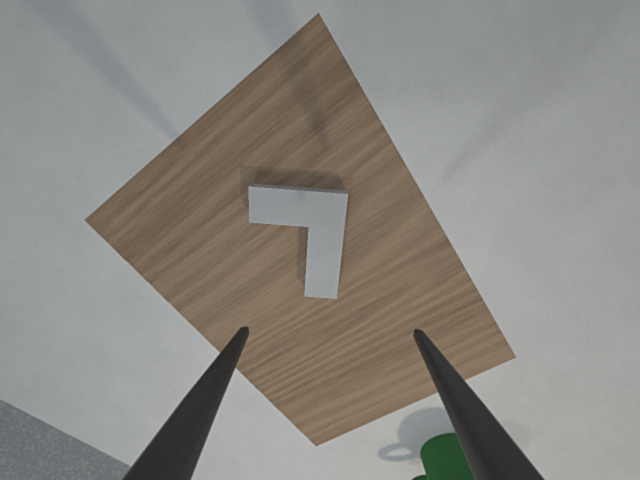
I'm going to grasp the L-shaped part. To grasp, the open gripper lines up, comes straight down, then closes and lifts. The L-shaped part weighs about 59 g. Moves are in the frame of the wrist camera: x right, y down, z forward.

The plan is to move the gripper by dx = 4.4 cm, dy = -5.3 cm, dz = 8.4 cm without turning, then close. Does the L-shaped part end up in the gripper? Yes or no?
No

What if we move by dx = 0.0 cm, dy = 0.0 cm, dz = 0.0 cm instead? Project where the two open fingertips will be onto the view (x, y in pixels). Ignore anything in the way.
(249, 329) and (413, 332)

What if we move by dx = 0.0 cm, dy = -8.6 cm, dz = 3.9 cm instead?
(264, 187) and (392, 187)

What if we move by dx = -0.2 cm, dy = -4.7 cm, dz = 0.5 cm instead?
(248, 244) and (406, 245)

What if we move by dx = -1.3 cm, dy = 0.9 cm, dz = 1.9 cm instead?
(235, 333) and (380, 336)

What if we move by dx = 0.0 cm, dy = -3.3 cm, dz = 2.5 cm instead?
(259, 265) and (399, 267)

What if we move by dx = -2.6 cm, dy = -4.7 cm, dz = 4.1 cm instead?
(228, 242) and (355, 243)

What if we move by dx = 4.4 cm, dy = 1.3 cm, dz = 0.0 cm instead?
(329, 354) and (494, 357)

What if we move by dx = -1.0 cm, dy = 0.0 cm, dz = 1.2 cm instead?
(238, 323) and (389, 325)
